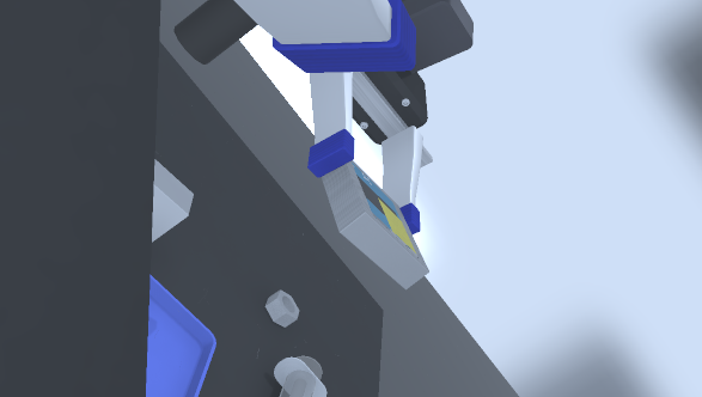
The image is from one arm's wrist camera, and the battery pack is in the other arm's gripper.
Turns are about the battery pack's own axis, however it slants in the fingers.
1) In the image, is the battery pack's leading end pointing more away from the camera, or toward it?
toward
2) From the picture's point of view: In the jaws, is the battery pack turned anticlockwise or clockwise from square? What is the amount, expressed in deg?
2 deg anticlockwise
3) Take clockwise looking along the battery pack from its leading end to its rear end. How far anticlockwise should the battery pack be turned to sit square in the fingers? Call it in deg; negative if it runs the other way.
-2
